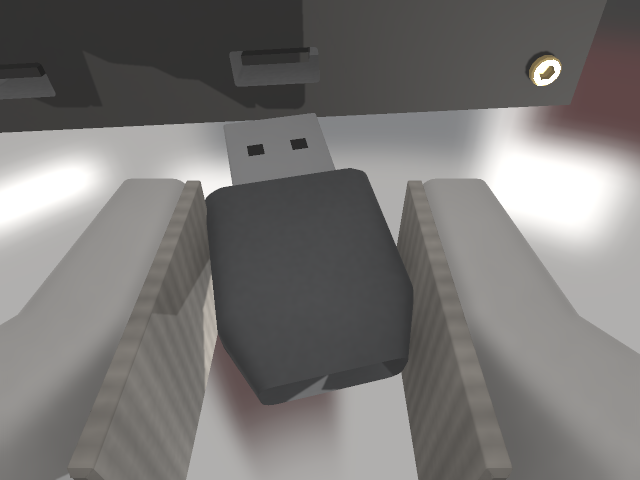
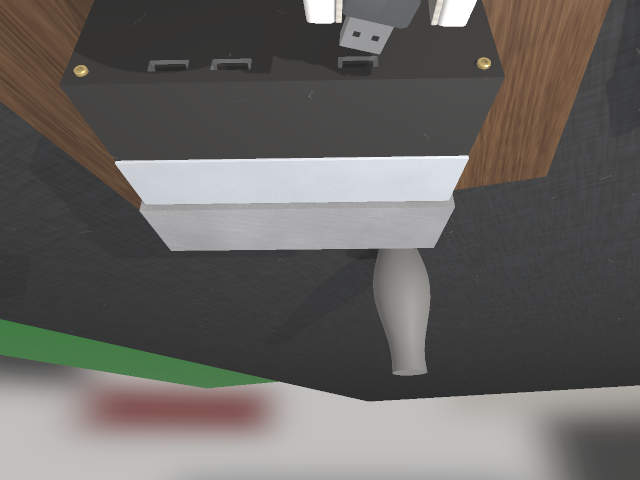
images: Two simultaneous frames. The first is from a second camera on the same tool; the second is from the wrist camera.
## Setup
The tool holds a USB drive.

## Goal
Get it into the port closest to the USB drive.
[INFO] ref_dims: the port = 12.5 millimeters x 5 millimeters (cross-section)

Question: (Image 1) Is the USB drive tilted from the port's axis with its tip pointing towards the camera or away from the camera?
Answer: Towards
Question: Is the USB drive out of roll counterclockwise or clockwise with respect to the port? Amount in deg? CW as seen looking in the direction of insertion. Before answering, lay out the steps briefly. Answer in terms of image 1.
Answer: Across its tip, its midline runs from (225, 137) to (315, 125)
Matched to the port, that would run from (226, 139) to (315, 123)
So it's rolled about 3° clockwise
Answer: 3° clockwise
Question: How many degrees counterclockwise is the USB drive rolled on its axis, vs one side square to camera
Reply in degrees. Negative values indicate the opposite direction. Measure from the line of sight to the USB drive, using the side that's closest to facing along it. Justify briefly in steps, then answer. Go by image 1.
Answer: Across its tip, its midline runs from (225, 137) to (315, 125)
Square to the camera, that would run from (226, 141) to (314, 120)
So it's rolled about 7° clockwise
Answer: -7
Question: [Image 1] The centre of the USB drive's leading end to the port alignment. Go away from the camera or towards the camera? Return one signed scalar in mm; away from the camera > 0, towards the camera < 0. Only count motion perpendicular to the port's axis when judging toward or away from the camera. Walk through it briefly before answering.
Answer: Image 1: tip at (271, 131), port at (275, 67)
Image 2: tip at (360, 44), port at (358, 61)
Let g be the gap along the axis, d the offset away from image 1's camera, and s the offset to the right in image 1
s ≈ 1.3 mm
In image 1 it looks 7.7 mm out along the axis: 0.35 g + 0.94 d - 0.03 s = 7.7
In image 2 it looks 4.6 mm out along the axis: 0.78 g - 0.61 d - 0.15 s = 4.6
Solving: g = 9.7 mm, d = 4.6 mm
Answer: -4.6
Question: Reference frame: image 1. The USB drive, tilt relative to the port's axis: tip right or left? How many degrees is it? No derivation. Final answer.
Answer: 17° left
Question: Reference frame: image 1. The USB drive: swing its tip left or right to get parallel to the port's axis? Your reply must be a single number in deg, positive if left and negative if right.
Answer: -17
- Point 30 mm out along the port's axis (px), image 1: (245, 188)
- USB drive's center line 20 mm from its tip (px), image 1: (302, 253)
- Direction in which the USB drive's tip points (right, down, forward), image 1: [-0.23, -0.79, 0.56]
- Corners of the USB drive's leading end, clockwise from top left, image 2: (340, 32), (380, 41), (379, 55), (339, 46)
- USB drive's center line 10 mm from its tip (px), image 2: (371, 17)
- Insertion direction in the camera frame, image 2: [0.02, 0.46, 0.89]
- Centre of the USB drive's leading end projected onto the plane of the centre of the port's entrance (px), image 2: (357, 72)
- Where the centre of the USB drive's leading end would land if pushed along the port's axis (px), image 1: (277, 100)
